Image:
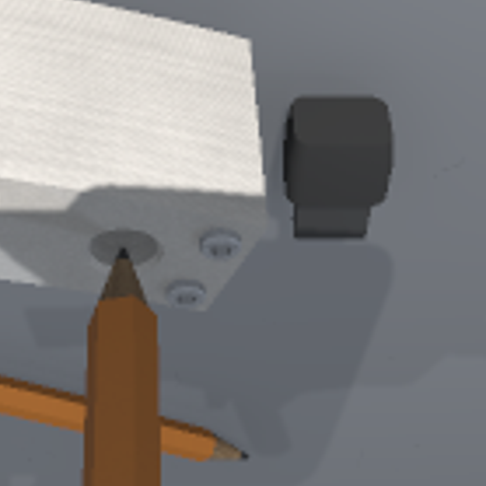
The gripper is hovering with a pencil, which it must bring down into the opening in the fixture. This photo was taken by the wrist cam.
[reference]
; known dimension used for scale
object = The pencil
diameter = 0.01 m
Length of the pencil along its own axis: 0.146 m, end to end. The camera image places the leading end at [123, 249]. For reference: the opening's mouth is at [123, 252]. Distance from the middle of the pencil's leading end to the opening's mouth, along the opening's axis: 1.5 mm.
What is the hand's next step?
Tilt the pencil's back end 15° away from the camera, pivoting on its leading end. Shift the pencil 3.0 mm away from the camera. Then push it straight in.
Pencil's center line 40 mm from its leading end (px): [121, 450]
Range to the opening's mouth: 16.9 cm
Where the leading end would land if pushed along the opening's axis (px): [123, 241]
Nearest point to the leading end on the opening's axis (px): [123, 260]
